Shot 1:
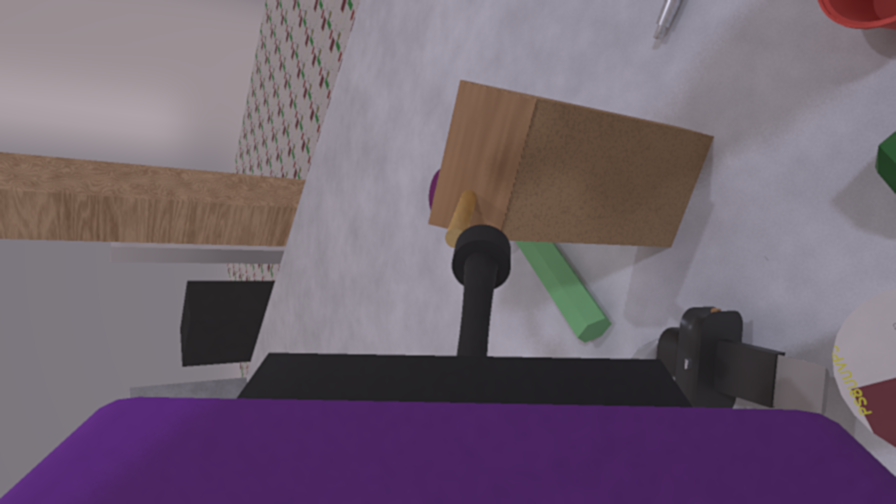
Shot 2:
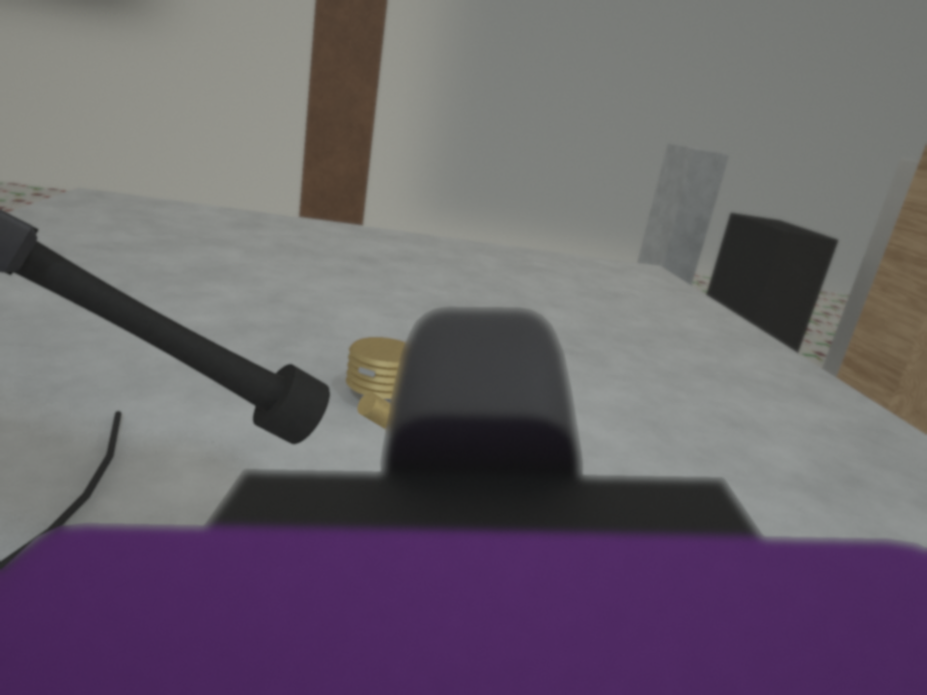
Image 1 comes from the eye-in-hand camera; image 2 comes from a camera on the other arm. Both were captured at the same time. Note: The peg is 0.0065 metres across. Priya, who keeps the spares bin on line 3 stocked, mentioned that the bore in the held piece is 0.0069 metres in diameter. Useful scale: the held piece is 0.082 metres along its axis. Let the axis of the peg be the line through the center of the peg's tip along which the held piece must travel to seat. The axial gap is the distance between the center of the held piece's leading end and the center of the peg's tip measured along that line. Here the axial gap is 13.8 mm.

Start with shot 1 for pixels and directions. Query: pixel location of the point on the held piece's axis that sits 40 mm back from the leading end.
(474, 330)
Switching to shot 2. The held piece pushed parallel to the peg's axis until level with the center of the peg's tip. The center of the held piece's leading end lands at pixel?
(350, 436)
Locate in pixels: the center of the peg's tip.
(366, 403)
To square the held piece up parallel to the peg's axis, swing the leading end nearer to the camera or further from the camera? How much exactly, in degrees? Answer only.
Further, 9°
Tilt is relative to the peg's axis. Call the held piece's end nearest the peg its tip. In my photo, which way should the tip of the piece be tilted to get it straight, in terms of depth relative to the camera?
Away from the camera
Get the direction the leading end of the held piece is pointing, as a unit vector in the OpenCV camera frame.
[0.70, 0.50, 0.51]
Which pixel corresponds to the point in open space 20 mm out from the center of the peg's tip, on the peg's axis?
(308, 367)
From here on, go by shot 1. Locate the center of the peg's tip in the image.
(455, 238)
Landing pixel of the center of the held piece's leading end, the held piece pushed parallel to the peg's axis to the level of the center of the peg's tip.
(485, 235)
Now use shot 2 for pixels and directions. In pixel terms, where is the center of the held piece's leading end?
(309, 414)
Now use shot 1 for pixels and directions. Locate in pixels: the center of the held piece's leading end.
(482, 249)
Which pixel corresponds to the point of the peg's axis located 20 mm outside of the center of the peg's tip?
(448, 258)
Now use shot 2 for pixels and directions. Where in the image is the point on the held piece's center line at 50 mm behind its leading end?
(107, 302)
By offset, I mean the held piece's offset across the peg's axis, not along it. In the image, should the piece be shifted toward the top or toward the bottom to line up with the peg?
Toward the top
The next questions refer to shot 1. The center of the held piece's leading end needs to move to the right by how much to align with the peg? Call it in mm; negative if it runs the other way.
-8.9
